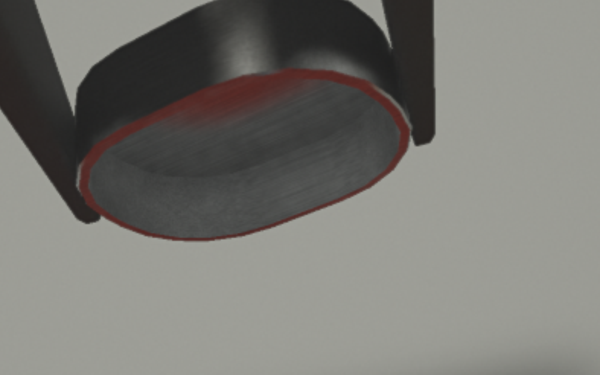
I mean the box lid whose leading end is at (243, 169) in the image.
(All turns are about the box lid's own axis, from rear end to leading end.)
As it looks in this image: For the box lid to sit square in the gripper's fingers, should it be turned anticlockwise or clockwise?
clockwise
